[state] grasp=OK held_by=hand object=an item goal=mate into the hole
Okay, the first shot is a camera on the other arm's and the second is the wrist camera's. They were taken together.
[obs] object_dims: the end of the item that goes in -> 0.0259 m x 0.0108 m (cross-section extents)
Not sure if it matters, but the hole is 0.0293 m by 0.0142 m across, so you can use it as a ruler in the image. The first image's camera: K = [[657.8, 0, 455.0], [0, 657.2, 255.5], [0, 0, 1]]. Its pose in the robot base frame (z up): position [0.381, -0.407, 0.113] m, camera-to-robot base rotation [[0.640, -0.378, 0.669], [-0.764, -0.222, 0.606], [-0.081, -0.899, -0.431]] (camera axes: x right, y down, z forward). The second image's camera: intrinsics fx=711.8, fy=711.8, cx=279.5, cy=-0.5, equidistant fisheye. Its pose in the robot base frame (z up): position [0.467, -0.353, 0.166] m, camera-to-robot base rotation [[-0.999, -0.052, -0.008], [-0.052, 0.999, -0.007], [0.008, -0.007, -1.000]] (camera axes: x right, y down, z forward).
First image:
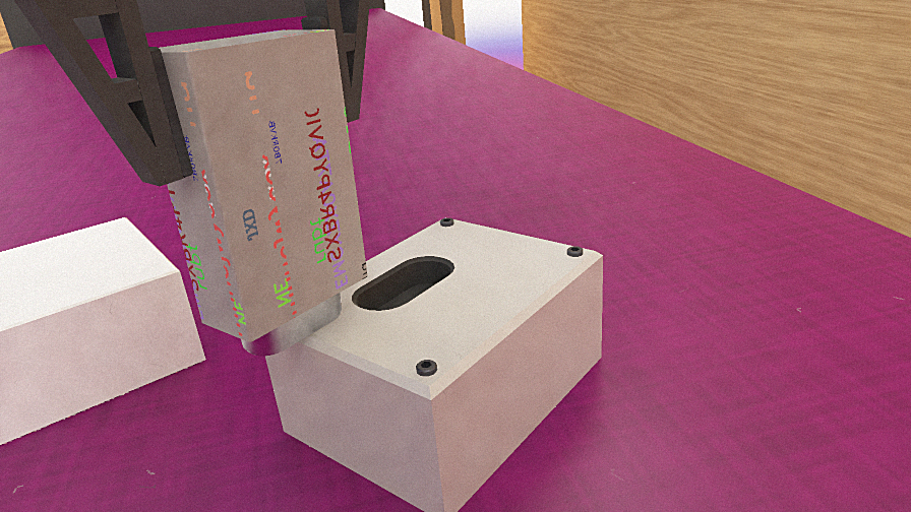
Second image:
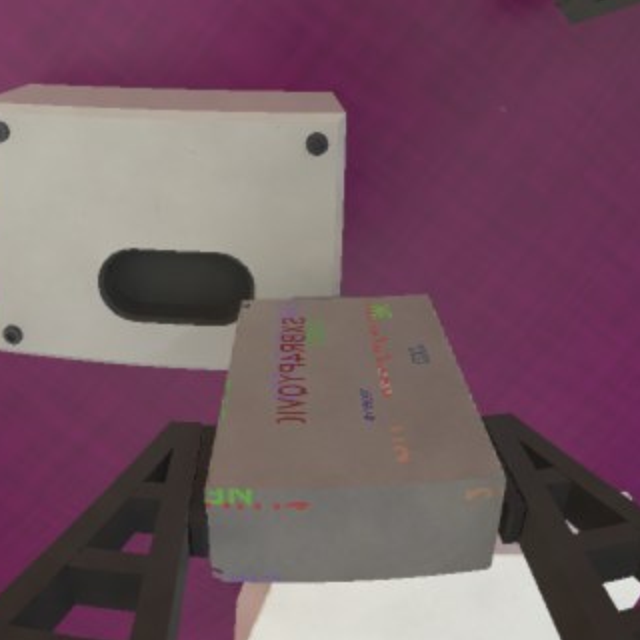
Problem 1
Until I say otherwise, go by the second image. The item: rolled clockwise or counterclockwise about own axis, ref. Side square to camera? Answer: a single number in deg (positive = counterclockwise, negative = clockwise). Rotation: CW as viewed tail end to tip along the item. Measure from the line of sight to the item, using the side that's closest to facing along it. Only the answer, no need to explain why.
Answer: -5
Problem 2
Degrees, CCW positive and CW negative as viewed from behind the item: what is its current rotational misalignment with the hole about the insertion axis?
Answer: 2°
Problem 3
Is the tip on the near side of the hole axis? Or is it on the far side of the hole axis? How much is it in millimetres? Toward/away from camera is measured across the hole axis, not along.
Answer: Far side, 4.4 mm
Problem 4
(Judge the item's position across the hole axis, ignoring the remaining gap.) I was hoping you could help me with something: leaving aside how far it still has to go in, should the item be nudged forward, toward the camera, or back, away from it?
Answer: forward
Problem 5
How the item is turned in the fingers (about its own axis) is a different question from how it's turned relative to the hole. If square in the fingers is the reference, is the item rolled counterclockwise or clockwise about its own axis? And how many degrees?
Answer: Counterclockwise, 2°
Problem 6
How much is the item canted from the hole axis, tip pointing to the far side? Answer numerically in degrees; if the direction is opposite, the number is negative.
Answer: -1
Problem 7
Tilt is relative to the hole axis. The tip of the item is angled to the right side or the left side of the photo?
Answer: It is angled to the right side.
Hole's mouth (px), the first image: (404, 281)
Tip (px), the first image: (295, 329)
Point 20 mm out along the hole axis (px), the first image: (395, 209)
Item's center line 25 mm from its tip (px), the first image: (275, 227)
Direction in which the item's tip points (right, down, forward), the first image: [0.07, 0.91, 0.40]
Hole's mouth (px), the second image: (175, 288)
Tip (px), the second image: (333, 319)
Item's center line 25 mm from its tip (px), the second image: (340, 382)
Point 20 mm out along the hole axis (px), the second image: (160, 332)
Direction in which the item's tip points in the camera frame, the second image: [0.03, 0.00, 1.00]
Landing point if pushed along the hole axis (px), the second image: (333, 318)
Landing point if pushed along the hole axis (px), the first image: (295, 331)
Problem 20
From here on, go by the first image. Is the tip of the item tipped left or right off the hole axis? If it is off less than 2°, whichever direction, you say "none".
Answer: none
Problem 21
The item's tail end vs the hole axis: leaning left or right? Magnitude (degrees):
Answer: Right, 1°
